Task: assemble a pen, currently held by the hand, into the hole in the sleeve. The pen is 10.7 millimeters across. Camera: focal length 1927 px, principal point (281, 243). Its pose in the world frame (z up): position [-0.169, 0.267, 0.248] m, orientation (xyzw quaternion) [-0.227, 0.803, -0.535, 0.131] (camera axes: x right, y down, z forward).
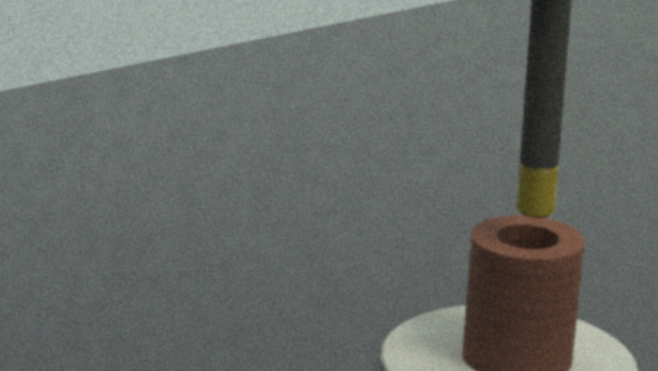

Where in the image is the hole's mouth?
(527, 236)
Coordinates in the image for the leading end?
(535, 212)
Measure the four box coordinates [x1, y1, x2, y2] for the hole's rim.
[496, 224, 559, 249]
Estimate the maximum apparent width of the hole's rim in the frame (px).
64 px
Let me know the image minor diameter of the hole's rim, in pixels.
24 px
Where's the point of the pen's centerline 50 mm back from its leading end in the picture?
(548, 36)
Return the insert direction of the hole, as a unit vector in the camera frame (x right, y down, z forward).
[-0.03, 0.92, 0.39]
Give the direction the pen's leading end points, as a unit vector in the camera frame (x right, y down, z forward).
[-0.03, 0.93, 0.36]
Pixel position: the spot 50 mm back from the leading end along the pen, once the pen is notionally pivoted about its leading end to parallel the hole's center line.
(551, 38)
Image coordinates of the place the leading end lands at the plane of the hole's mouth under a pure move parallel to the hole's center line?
(532, 244)
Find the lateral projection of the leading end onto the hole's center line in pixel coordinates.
(530, 205)
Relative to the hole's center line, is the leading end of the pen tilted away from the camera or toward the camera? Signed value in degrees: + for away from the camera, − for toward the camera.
-2
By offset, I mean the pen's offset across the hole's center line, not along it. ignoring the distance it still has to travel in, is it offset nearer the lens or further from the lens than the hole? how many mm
nearer the lens, 5 mm
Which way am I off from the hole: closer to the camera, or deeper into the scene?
Closer to the camera.
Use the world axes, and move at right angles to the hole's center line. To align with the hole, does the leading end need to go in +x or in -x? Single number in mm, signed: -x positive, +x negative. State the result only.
-3
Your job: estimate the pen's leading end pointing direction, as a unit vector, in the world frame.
[-0.03, 0.03, -1.00]
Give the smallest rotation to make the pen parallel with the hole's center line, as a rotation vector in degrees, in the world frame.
[-2, -2, 0]
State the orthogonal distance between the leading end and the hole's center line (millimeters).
5 mm
